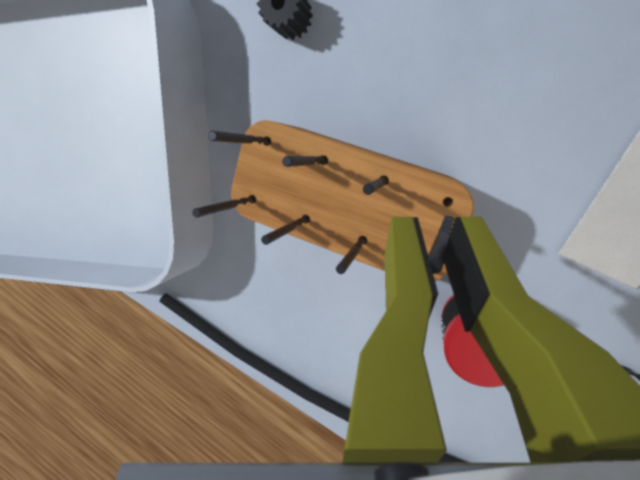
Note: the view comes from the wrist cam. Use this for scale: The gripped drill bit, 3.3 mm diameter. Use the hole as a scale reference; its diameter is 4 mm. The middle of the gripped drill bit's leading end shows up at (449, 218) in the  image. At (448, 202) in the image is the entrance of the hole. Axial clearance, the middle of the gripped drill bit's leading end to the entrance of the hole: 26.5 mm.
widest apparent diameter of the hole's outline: 11 px
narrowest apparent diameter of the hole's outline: 10 px
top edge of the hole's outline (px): (448, 197)
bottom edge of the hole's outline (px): (447, 207)
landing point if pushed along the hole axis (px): (445, 208)
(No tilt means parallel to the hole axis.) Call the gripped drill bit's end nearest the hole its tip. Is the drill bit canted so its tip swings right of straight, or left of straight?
Right
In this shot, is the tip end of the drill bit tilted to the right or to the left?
It's tilted to the right.
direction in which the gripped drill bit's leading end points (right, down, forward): [0.36, -0.20, 0.91]
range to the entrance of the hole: 15.7 cm
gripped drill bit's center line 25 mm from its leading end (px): (444, 232)
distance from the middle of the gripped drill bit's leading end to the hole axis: 2.5 mm
